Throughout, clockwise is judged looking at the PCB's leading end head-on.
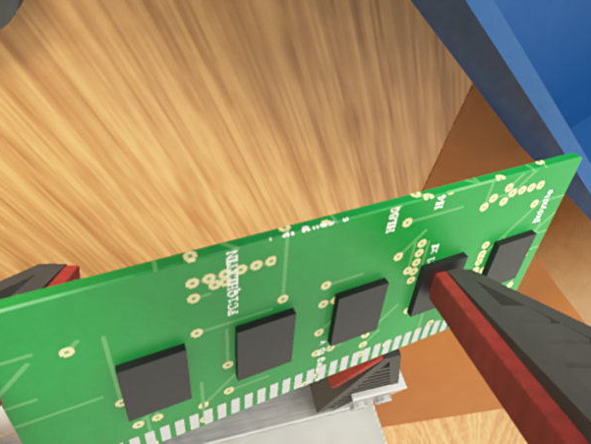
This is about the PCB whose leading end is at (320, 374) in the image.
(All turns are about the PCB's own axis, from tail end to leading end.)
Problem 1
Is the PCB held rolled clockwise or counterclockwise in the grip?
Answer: clockwise
